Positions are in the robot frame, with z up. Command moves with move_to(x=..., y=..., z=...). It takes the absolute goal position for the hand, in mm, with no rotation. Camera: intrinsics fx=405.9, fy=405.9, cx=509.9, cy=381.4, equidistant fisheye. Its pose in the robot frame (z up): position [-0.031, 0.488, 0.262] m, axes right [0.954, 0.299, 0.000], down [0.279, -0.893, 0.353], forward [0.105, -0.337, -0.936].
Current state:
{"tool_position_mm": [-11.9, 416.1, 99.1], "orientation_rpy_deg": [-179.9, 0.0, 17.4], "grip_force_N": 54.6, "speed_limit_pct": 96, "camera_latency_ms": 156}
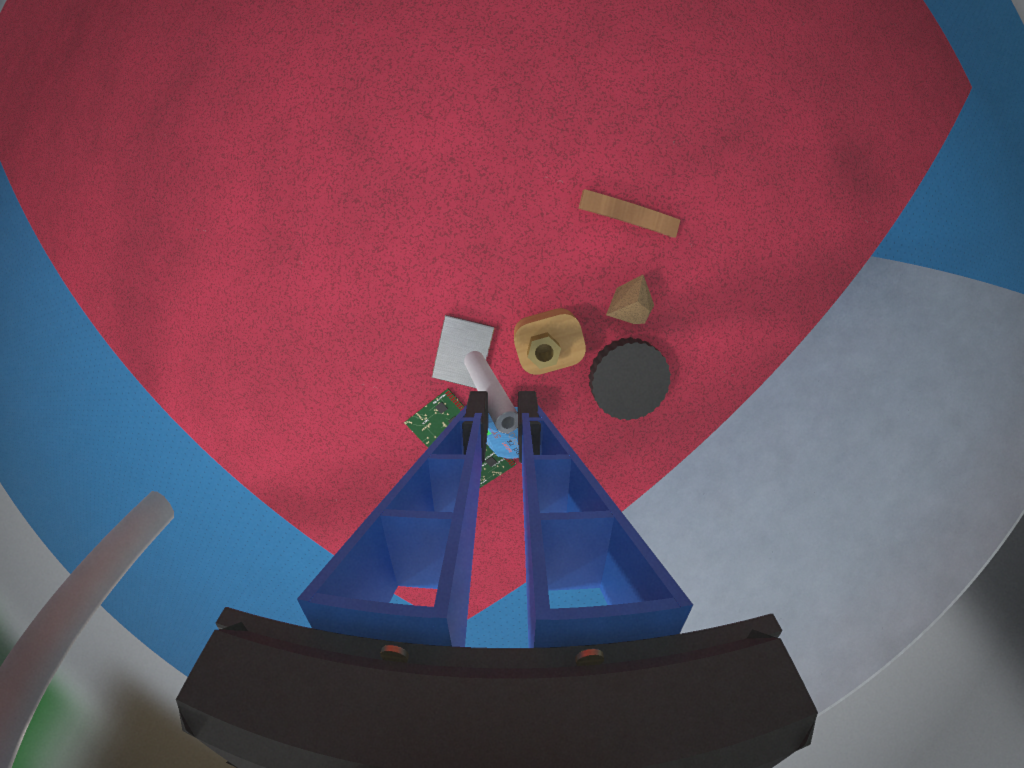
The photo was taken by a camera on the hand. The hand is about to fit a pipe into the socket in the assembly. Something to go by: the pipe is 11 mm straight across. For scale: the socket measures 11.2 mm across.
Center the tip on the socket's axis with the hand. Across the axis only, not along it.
move_to(x=26.9, y=425.9, z=99.1)
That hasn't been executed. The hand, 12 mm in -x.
move_to(x=-23.9, y=416.1, z=99.1)
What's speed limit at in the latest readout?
96%
